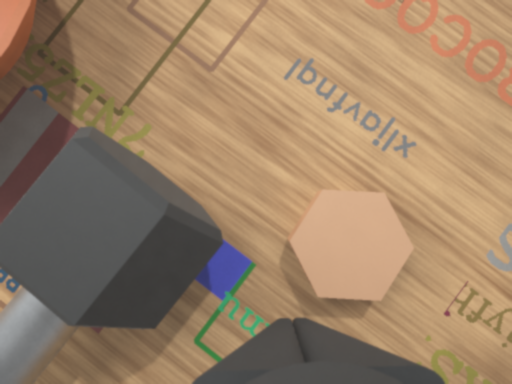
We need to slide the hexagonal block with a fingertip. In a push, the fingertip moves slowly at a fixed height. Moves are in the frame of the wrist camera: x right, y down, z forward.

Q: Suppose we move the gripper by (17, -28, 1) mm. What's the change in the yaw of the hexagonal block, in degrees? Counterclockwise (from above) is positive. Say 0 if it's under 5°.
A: 0
